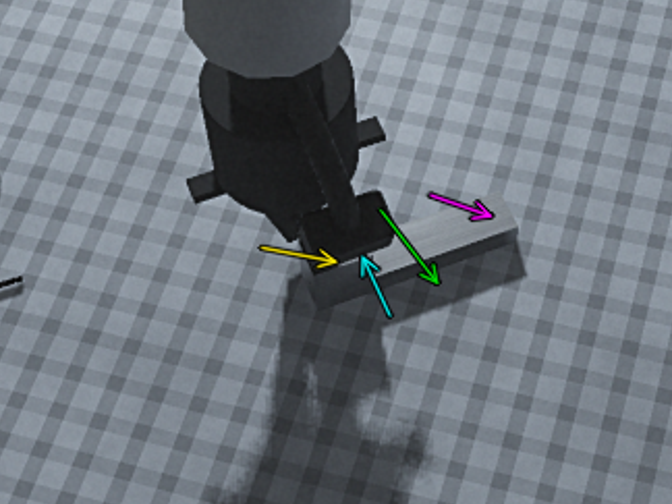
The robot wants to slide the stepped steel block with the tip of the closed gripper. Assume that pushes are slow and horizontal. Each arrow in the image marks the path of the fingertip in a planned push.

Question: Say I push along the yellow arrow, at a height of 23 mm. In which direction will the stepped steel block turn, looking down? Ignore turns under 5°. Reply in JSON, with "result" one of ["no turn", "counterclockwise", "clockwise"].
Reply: {"result": "counterclockwise"}
